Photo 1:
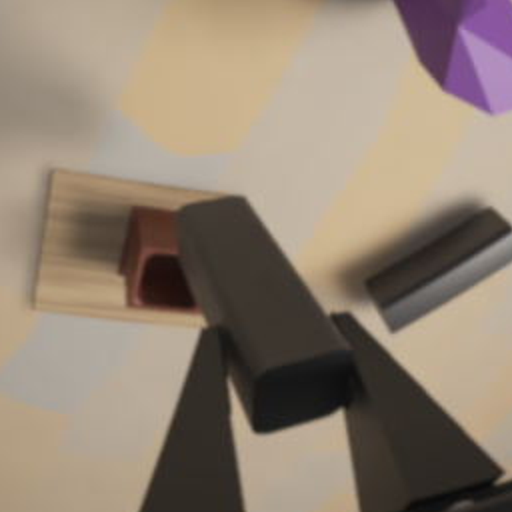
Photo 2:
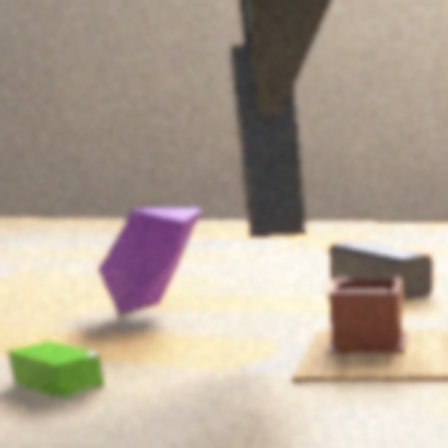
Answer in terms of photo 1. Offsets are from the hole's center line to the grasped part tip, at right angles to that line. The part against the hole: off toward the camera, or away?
toward the camera
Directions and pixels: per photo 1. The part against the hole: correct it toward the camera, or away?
away
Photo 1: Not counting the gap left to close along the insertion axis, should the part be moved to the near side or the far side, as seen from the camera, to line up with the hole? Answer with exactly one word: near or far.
far
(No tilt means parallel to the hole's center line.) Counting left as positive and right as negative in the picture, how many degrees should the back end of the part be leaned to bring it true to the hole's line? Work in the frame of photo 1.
6°
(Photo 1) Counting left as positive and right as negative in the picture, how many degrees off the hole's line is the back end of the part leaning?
-6°
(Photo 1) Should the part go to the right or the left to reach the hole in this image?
The left
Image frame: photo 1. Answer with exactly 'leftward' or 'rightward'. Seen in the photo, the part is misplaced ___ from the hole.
rightward
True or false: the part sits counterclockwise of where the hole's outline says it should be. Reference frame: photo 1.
True.
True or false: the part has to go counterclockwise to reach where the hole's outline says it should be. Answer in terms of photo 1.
False.
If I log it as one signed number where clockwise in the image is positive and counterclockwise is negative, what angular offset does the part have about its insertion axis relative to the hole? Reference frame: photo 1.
-16°
